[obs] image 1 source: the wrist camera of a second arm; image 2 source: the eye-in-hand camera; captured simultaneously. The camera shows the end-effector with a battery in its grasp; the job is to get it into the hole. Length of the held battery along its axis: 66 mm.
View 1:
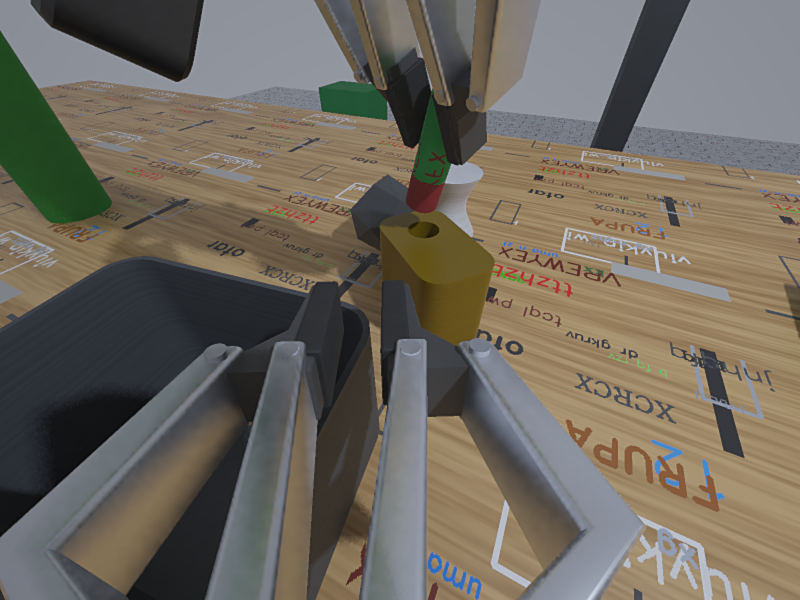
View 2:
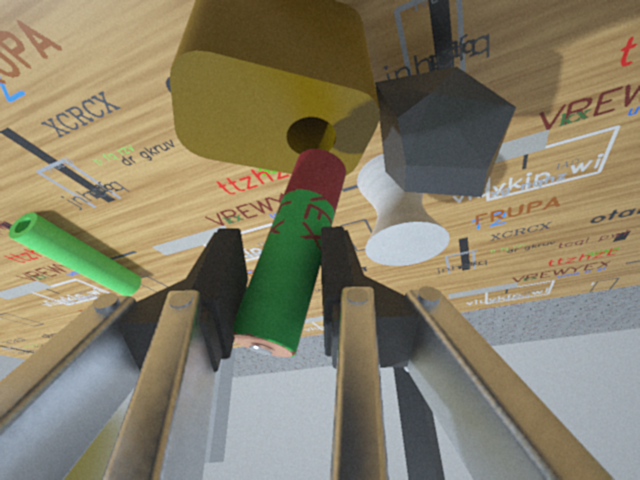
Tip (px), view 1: (421, 203)
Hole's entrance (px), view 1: (423, 229)
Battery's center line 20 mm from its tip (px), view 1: (430, 171)
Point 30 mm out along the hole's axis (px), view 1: (426, 180)
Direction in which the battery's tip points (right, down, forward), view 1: [-0.19, 0.57, 0.80]
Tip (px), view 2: (321, 168)
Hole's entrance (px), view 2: (311, 138)
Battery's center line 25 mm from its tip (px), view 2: (302, 224)
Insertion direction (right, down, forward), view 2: [-0.03, -0.85, 0.52]
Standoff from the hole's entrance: 16 mm
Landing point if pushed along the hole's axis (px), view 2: (320, 138)
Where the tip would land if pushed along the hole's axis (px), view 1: (419, 227)

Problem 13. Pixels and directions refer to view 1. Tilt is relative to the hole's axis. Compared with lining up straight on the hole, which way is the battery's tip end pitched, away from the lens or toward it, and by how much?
Away from the lens, 10°

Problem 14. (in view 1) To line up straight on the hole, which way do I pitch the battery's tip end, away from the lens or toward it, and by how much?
Toward the lens, 10°

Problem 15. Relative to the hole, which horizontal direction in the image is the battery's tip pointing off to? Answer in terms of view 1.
Left

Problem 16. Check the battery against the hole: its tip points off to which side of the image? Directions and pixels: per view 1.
Left

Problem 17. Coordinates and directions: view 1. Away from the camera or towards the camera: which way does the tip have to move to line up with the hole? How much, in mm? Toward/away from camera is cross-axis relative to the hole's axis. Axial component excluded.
3 mm towards

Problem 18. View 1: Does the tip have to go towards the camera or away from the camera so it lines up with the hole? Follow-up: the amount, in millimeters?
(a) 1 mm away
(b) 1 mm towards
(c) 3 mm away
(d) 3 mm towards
d

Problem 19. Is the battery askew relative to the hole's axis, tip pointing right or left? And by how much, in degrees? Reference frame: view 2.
16 degrees right

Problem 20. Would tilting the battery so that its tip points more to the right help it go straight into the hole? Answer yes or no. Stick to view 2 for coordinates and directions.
no
